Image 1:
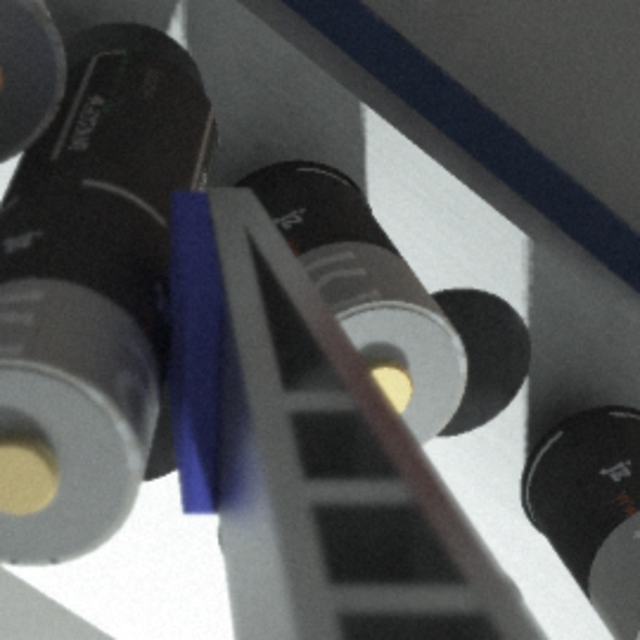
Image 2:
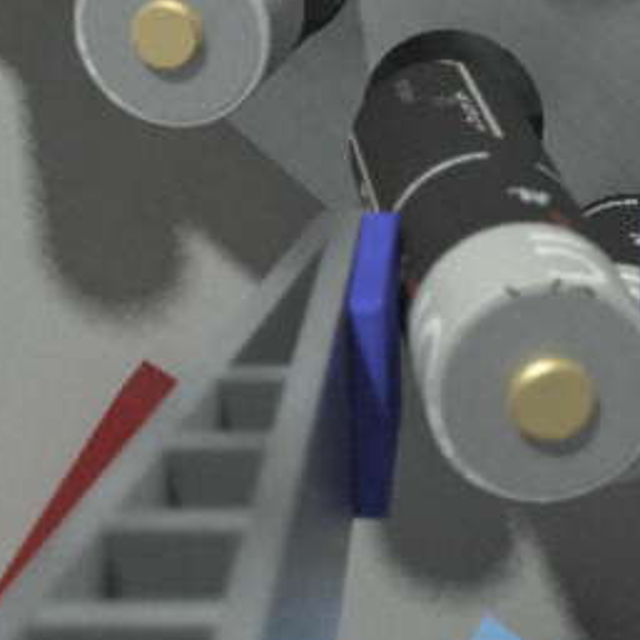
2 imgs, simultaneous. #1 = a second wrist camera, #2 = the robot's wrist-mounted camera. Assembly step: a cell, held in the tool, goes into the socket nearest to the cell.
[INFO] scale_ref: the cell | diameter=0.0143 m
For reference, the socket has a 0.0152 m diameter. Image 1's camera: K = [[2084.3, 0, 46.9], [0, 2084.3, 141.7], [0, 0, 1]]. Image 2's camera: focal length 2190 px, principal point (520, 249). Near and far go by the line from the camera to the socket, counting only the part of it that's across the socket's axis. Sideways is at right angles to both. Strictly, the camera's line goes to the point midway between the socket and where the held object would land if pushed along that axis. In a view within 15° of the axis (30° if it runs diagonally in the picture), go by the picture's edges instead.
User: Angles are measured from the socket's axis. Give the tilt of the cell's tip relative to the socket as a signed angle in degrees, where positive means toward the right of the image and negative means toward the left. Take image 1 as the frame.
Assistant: +17°
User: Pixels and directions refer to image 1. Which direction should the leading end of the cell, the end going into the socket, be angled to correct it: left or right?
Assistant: left
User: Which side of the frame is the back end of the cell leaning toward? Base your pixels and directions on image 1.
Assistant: Left
